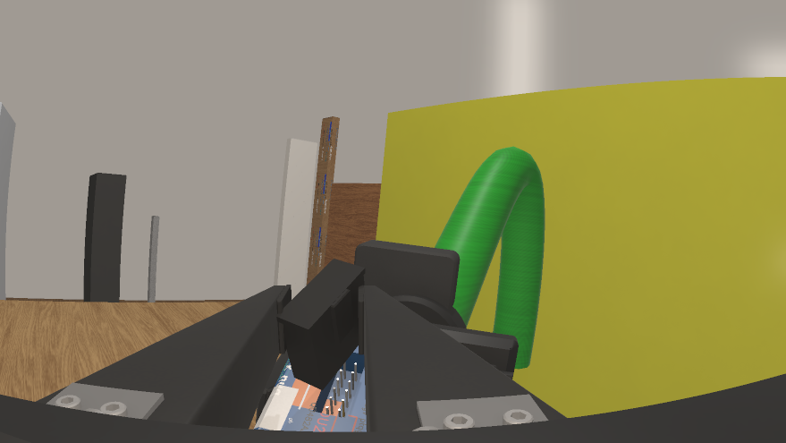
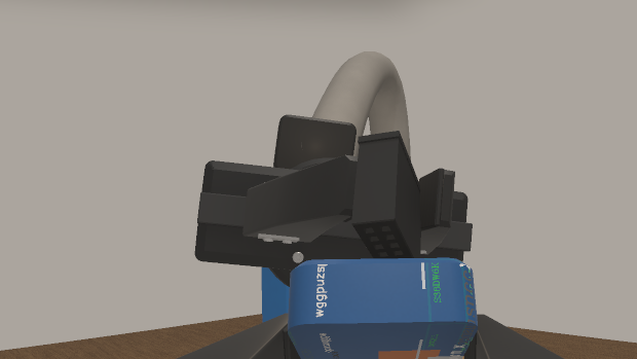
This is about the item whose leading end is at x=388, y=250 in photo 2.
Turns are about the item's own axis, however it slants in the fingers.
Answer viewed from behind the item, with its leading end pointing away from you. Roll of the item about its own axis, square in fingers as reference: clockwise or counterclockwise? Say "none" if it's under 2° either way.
Clockwise

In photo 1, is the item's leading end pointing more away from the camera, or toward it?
Away

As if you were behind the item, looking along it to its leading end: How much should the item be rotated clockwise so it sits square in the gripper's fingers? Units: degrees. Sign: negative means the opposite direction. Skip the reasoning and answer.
-31
